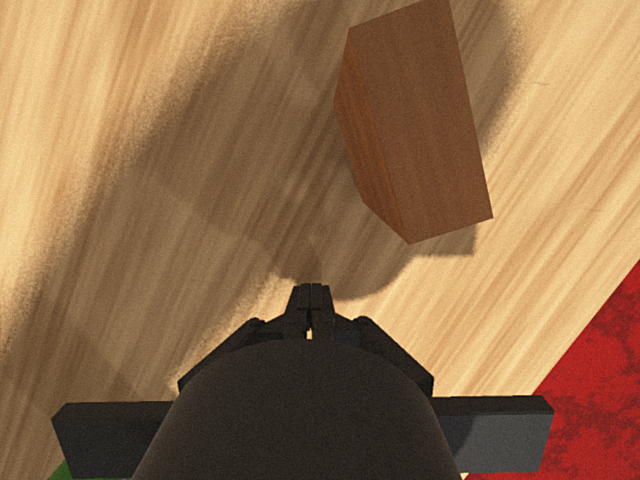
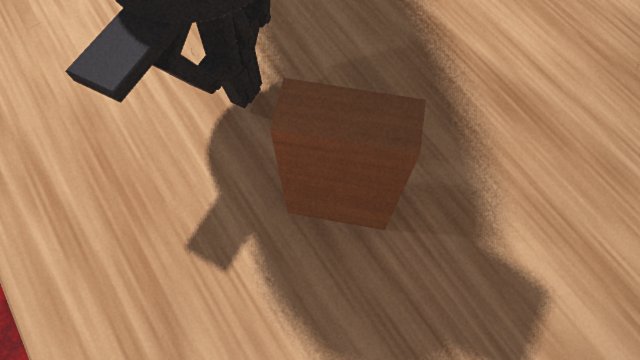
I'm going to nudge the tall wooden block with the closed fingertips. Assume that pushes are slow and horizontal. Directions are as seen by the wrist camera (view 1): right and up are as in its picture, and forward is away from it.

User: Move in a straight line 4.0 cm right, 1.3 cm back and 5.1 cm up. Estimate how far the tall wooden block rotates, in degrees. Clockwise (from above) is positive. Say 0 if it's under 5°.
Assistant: -20
